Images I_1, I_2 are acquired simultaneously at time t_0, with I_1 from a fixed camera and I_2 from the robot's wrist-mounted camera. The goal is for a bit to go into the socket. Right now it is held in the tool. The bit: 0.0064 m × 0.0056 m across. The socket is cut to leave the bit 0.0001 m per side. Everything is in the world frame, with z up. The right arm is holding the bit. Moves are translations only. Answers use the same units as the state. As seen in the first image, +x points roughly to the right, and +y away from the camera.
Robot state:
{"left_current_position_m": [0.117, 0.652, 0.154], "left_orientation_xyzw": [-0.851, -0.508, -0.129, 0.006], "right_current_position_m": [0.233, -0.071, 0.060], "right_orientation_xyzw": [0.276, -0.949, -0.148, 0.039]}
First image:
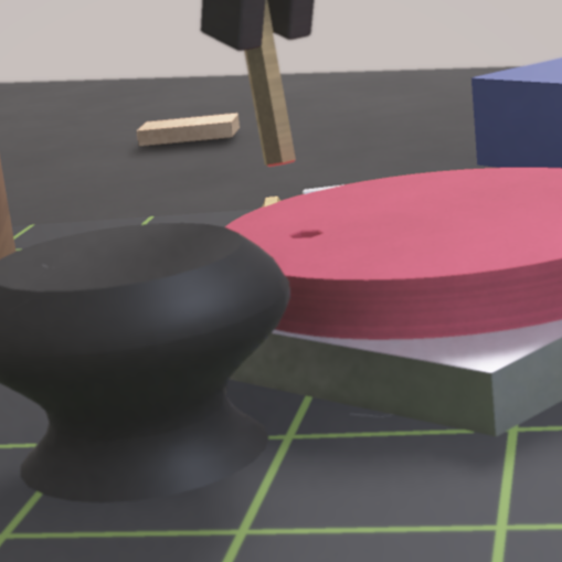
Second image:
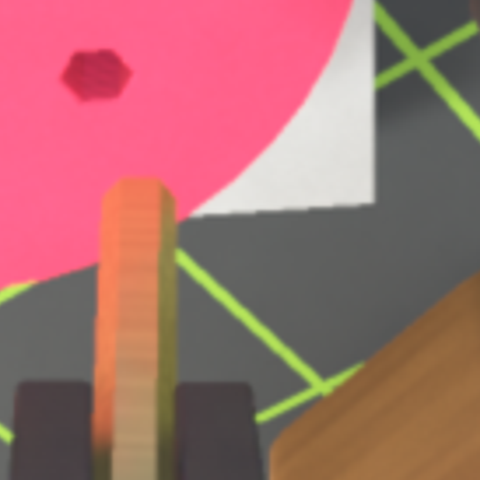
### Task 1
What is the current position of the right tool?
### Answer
[0.233, -0.071, 0.060]
